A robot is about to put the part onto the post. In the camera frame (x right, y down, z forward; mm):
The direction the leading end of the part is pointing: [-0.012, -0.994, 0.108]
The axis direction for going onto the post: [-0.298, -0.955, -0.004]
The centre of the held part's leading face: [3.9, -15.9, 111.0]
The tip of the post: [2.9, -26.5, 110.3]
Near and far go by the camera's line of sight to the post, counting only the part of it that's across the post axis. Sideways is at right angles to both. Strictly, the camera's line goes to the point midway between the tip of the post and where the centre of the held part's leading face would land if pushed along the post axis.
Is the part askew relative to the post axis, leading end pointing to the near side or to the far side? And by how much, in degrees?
8.2° to the far side
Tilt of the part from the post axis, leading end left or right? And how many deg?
15.9° right
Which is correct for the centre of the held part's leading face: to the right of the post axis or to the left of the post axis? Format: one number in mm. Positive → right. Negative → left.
-2.2
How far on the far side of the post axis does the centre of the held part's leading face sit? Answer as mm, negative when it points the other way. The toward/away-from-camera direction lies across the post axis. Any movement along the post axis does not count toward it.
0.5
